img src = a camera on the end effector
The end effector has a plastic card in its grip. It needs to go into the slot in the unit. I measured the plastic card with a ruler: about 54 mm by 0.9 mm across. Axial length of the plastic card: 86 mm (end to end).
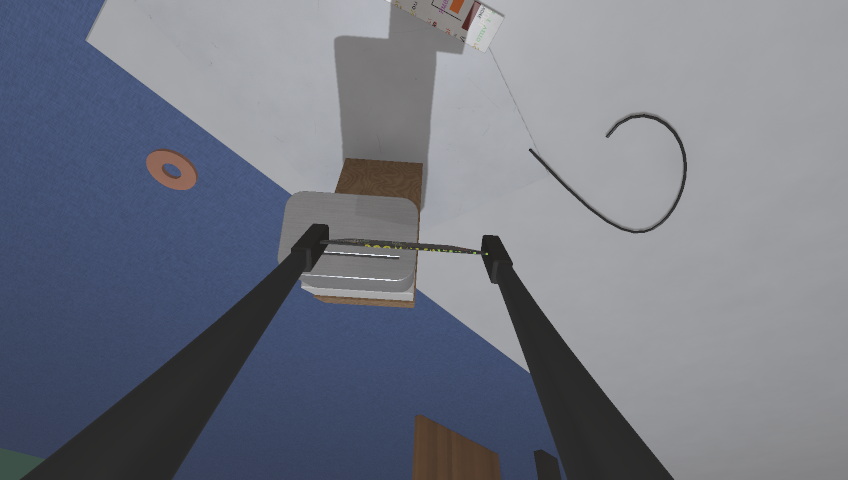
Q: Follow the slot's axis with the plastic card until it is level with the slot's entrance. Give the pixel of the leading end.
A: [400, 244]
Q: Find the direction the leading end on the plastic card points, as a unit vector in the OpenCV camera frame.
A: [-0.08, -0.01, 1.00]
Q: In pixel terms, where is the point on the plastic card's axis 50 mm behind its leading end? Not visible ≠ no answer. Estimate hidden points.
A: [402, 245]
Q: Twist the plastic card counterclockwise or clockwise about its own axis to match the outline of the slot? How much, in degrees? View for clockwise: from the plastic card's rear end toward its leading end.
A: 0°
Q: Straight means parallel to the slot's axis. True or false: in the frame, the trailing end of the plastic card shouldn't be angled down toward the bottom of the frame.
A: True
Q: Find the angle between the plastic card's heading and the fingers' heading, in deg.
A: 20°
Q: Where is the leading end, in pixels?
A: [400, 242]
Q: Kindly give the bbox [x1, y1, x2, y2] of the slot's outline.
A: [300, 250, 397, 258]
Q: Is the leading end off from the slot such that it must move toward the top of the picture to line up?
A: No
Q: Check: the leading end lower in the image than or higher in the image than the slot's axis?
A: Higher
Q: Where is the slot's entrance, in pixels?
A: [349, 254]
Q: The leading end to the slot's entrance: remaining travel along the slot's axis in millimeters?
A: Can't tell exactly from nearly end-on: about 0 to 12 mm. A look from the side would help.
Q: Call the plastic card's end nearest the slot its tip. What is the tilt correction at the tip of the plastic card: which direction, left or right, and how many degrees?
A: Right, 2°
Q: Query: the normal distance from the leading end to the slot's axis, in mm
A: 28.6 mm
